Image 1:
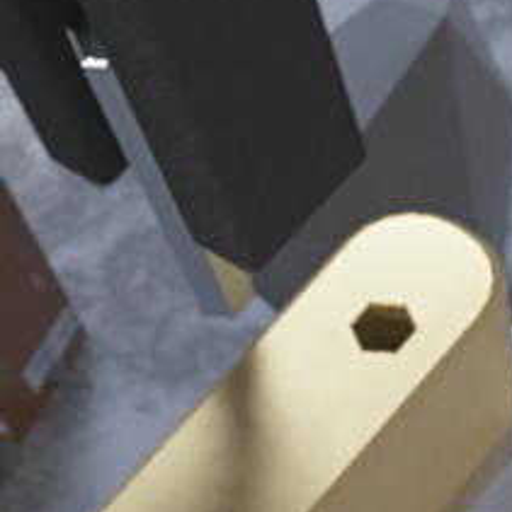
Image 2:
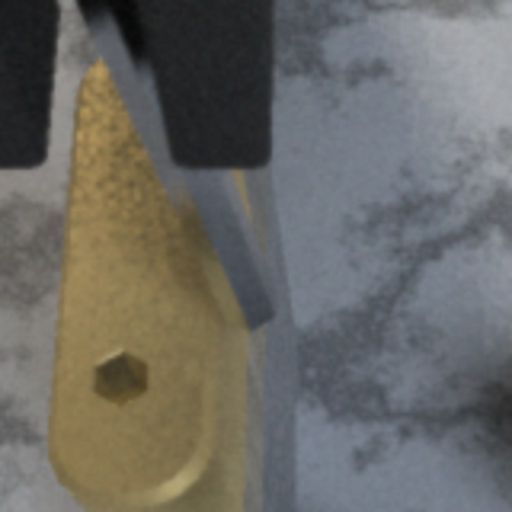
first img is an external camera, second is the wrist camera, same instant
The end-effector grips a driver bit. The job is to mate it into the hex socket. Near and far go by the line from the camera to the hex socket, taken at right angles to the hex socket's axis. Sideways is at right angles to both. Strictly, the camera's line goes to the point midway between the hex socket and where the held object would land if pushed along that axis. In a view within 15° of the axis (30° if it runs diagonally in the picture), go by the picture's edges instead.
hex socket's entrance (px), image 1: [383, 327]
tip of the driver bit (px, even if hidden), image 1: [224, 293]
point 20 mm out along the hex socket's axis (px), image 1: [354, 230]
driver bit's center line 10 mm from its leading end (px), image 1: [209, 259]
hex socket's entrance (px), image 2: [120, 377]
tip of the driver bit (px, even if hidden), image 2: [253, 310]
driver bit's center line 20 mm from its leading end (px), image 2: [198, 181]
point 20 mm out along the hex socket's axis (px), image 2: [67, 277]
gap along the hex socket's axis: 2.1 mm
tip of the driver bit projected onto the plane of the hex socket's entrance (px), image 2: [255, 320]
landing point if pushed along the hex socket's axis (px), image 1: [228, 303]
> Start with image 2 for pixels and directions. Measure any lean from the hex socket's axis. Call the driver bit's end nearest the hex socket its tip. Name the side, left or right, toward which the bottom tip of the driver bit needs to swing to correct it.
left
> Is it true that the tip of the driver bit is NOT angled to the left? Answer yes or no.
yes
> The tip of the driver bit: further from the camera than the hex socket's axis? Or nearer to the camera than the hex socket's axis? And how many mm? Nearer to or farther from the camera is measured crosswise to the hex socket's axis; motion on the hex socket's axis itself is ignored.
1.2 mm further
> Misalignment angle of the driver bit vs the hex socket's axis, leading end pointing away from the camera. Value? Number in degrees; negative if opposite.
-8.8
